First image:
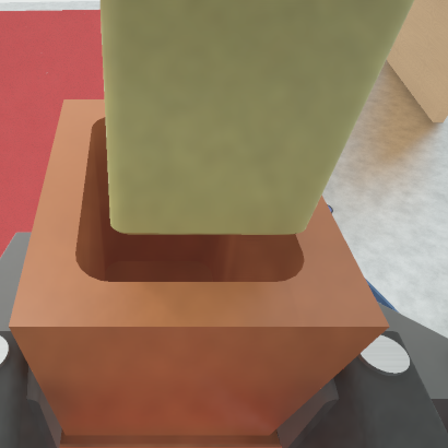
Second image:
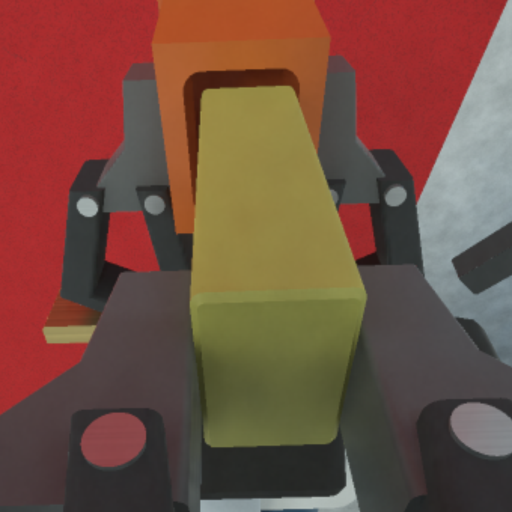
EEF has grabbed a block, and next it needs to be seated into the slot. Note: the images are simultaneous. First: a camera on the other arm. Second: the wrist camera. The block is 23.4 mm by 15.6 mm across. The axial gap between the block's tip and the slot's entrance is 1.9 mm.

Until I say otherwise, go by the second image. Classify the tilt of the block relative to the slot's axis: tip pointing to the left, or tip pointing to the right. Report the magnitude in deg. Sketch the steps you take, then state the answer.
Tip at (247, 155)
50 mm back along its center line: (270, 346)
If it were straight, that would be at (266, 367)
The difference has a component of 5.1 px to the right
At about 8.89 px/mm, that's 5.1 / 8.89 = 0.6 mm
Its tail end leans asin(0.6 / 50) = 1° that way, so its tip points to the left
Answer: Left, 1°
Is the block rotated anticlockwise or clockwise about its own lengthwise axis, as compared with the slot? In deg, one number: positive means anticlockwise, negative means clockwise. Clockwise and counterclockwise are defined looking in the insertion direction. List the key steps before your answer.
Across its tip, its midline runs from (209, 156) to (286, 153)
Matched to the slot, that would run from (209, 156) to (286, 153)
So it's rolled about 0°
Answer: 0
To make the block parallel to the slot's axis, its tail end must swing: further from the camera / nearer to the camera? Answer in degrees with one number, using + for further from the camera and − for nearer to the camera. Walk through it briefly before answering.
Tip at (247, 155)
50 mm back along its center line: (270, 346)
If it were straight, that would be at (266, 367)
The difference has a component of 19.8 px nearer to the camera
At about 5.67 px/mm, that's 19.8 / 5.67 = 3.5 mm
Its tail end leans asin(3.5 / 50) = 4° that way, so its tip points further from the camera
Answer: 4
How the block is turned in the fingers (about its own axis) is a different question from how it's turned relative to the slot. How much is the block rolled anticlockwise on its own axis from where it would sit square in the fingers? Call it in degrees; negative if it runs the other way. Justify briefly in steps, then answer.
Across its tip, its midline runs from (209, 156) to (286, 153)
Square in the fingers, that would run from (209, 156) to (286, 154)
So it's rolled about 1° anticlockwise
Answer: 1
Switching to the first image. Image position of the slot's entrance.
(179, 179)
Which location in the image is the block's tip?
(192, 164)
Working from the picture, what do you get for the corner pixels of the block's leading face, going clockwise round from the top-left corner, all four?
(122, 117), (240, 117), (296, 234), (118, 234)
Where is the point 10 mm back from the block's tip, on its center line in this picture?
(209, 46)
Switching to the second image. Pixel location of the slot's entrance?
(241, 150)
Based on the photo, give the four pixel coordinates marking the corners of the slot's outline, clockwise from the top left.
(181, 72), (301, 67), (290, 212), (194, 216)
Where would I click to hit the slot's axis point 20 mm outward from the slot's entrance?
(245, 211)
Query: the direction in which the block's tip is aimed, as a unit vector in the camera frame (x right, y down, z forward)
[-0.02, -0.70, 0.71]
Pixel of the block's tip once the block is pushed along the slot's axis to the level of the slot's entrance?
(247, 150)
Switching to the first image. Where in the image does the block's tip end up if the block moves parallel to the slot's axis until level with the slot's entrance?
(189, 180)
